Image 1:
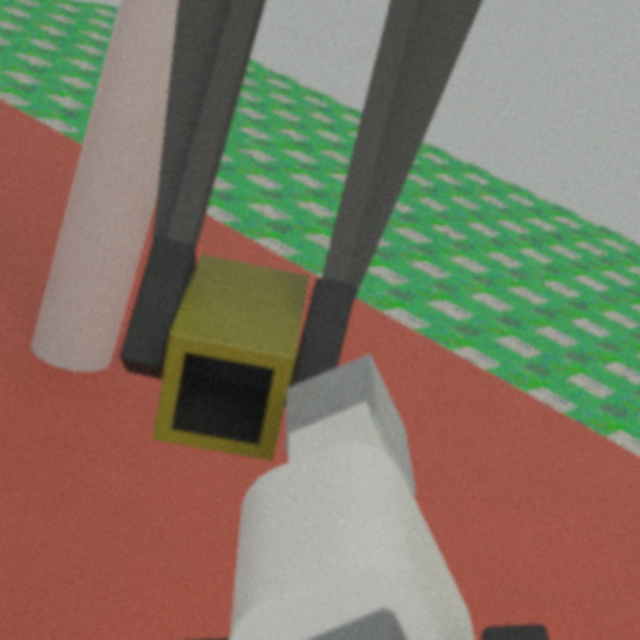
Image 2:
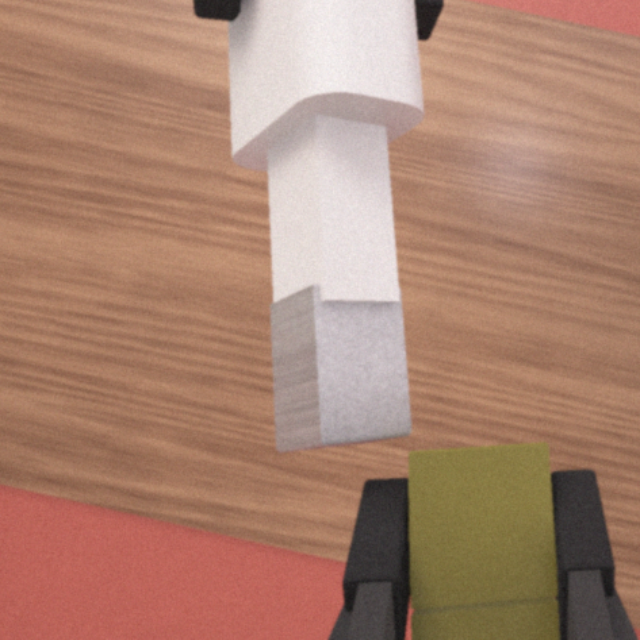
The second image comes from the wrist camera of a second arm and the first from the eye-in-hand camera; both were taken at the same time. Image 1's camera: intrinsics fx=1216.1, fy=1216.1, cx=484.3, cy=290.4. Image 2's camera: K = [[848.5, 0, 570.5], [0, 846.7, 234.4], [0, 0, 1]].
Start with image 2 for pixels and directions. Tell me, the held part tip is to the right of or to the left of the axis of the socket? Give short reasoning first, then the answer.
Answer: Tip at [344, 444], socket at [477, 451]
Gap along the axis ≈ 2.5 mm
Pushed straight in, it lands at [344, 458]
Its miss has a component of 134.0 px to the left
Scale that way ≈ 5.59 px/mm
Offset = 134.0 / 5.59 = 24.0 mm
So: left
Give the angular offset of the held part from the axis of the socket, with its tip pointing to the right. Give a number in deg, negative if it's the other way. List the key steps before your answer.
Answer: Tip at [344, 444]
50 mm back along its center line: [328, 179]
If it were straight, that would be at [346, 184]
The difference has a component of 16.4 px to the left
At about 5.31 px/mm, that's 16.4 / 5.31 = 3.1 mm
Its back end leans asin(3.1 / 50) = 4° that way, so its tip points to the right
So: 4
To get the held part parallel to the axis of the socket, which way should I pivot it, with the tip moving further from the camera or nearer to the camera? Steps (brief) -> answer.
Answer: Tip at [344, 444]
50 mm back along its center line: [328, 179]
If it were straight, that would be at [346, 184]
The difference has a component of 6.2 px nearer to the camera
At about 1.97 px/mm, that's 6.2 / 1.97 = 3.1 mm
Its back end leans asin(3.1 / 50) = 4° that way, so its tip points further from the camera
So: nearer
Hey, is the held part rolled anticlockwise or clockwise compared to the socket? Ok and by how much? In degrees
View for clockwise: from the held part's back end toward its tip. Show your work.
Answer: Across its tip, its midline runs from [300, 449] to [384, 440]
Matched to the socket, that would run from [296, 450] to [391, 438]
So it's rolled about 35° anticlockwise
So: 35° anticlockwise
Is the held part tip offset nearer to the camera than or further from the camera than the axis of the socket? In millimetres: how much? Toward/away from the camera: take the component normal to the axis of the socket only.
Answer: 3.6 mm nearer
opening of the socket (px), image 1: [222, 399]
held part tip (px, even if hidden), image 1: [346, 406]
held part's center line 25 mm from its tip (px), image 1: [351, 467]
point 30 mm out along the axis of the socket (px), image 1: [200, 481]
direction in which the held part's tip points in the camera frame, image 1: [-0.14, -0.34, 0.93]
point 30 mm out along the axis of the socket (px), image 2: [471, 296]
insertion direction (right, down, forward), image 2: [0.07, 0.95, -0.31]
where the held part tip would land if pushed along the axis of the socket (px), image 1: [346, 400]
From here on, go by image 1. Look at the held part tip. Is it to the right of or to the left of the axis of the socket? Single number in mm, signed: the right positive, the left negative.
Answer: 23.9
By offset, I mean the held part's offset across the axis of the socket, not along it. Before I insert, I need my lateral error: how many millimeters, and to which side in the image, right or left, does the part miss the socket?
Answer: 23.9 mm, right
